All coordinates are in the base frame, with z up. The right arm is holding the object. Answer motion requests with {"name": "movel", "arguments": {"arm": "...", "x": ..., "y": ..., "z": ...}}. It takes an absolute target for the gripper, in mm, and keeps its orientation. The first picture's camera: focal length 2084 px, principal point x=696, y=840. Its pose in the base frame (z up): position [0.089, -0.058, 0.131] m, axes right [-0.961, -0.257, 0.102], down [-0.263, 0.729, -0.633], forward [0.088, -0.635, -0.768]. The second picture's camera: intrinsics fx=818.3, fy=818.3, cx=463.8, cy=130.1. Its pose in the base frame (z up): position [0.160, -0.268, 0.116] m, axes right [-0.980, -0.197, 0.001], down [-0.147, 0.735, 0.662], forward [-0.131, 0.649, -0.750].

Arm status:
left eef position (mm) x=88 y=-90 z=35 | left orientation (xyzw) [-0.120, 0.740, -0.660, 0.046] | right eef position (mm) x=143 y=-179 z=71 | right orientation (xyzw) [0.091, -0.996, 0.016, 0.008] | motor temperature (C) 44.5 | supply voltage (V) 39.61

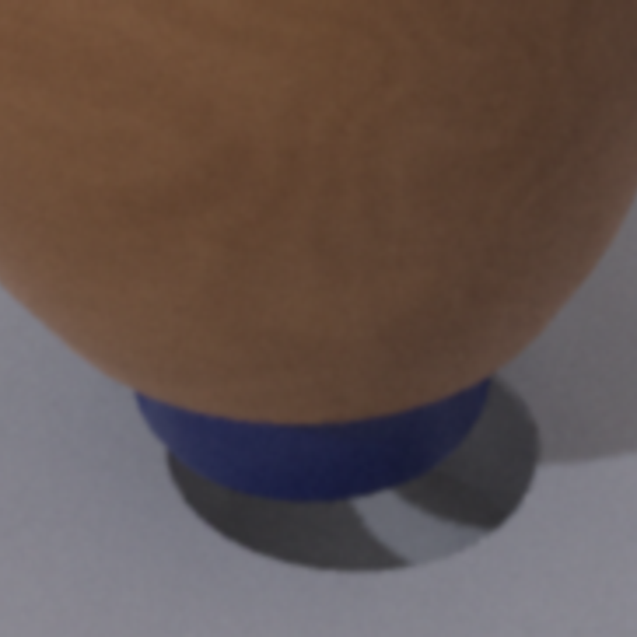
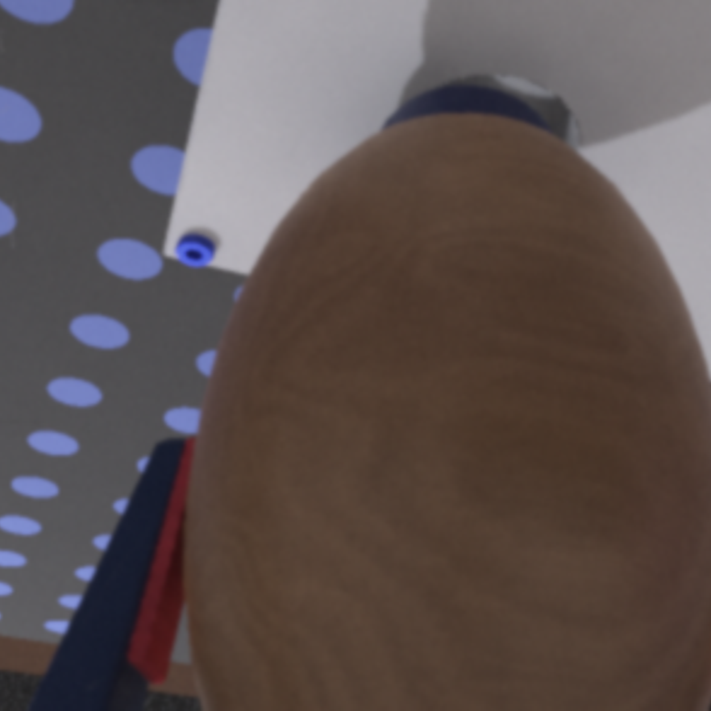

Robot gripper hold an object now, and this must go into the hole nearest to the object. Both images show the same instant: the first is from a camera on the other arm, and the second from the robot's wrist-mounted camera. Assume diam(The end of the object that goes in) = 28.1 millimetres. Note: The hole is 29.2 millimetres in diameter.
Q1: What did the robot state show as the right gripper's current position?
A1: x=143 y=-179 z=71
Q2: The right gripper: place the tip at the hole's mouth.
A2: {"name": "movel", "arguments": {"arm": "right", "x": 139, "y": -177, "z": 68}}
